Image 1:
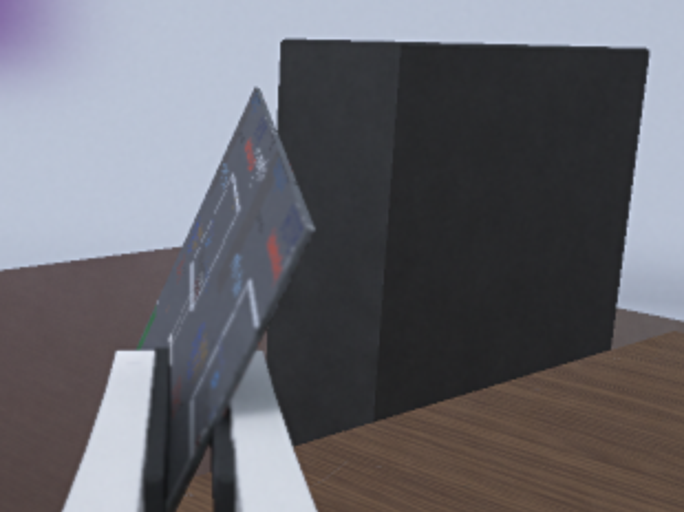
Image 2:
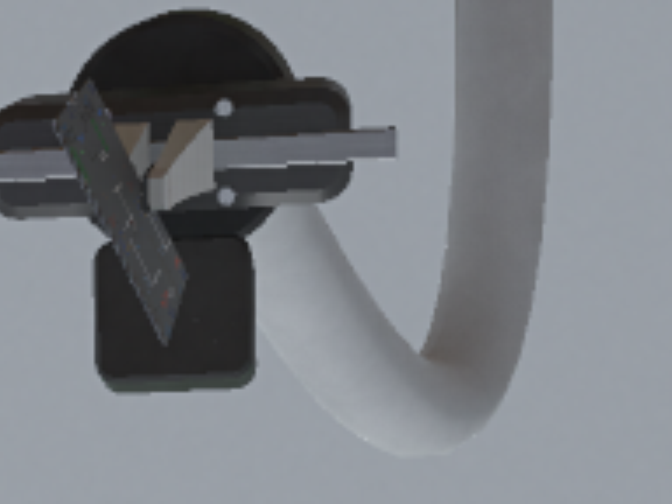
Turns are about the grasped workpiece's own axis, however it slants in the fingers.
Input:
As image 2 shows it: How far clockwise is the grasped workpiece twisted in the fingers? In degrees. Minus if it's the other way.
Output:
-24
